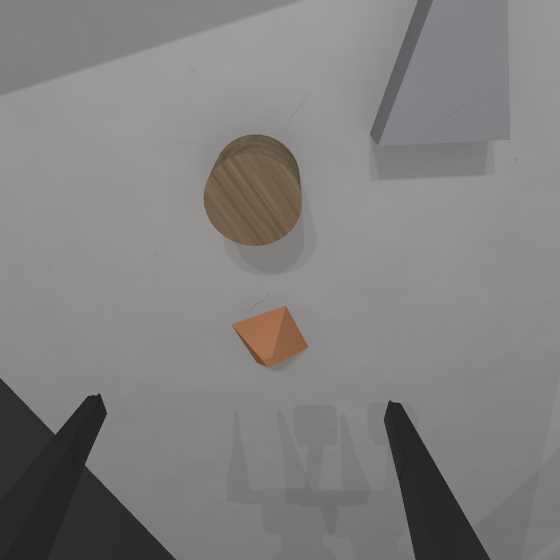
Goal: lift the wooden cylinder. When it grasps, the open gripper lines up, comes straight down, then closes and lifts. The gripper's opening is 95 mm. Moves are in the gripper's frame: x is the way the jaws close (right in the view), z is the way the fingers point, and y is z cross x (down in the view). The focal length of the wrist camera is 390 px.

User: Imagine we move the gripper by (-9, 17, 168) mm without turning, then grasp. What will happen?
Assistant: It slips out as the fingers close.

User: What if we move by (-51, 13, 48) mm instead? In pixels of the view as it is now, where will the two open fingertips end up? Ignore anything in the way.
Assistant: (39, 332) and (248, 337)
